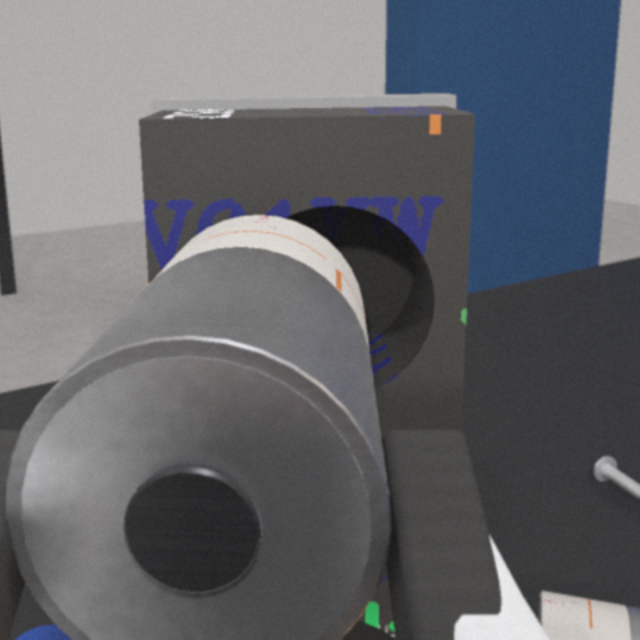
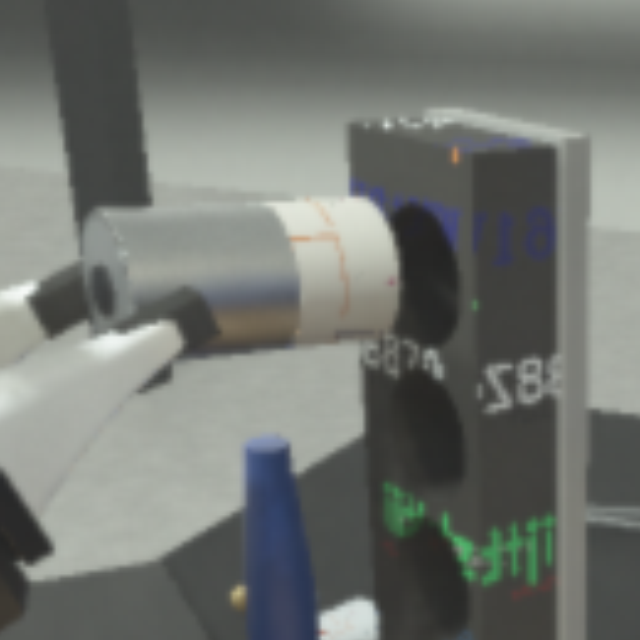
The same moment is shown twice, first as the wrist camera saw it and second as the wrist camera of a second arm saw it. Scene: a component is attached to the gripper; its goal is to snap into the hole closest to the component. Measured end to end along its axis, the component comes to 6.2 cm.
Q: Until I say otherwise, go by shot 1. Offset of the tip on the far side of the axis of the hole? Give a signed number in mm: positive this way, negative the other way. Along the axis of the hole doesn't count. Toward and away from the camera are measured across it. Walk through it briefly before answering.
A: Shot 1: tip at (260, 316), hole at (333, 304)
Shot 2: tip at (367, 269), hole at (420, 277)
Let g be the gap along the axis, d the offset away from shot 1's camera, and s the offset to the right in shot 1
s ≈ -12.1 mm
In shot 1 it looks -0.3 mm out along the axis: 0.31 g + 0.94 d + 0.14 s = -0.3
In shot 2 it looks 12.0 mm out along the axis: 0.86 g + 0.12 d - 0.5 s = 12.0
Solving: g = 7.0 mm, d = -0.8 mm
Final answer: -0.8

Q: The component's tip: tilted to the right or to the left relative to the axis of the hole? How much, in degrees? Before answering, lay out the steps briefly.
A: Tip at (260, 316)
50 mm back along its center line: (213, 463)
If it were straight, that would be at (242, 478)
The difference has a component of 28.3 px to the left
At about 10.19 px/mm, that's 28.3 / 10.19 = 2.8 mm
Its rear end leans asin(2.8 / 50) = 3° that way, so its tip points to the right
Final answer: right, 3°

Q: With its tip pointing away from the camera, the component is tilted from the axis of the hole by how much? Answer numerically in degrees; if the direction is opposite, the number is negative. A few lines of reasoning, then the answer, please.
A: If it were straight, the component would be seen about 19° from end-on
It's seen about 17° from end-on
Its rear end leans 19 - 17 = 2° nearer to the camera, so its tip points further from the camera
Final answer: 2
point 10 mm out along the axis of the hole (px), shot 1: (337, 324)
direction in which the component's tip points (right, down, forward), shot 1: [0.06, -0.21, 0.98]
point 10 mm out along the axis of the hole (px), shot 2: (383, 282)
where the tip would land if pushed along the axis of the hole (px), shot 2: (393, 265)
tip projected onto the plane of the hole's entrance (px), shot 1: (261, 303)

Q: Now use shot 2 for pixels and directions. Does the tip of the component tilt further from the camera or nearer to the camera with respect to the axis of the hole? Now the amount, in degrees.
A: nearer, 3°

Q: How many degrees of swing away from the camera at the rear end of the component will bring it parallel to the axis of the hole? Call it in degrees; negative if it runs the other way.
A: -3
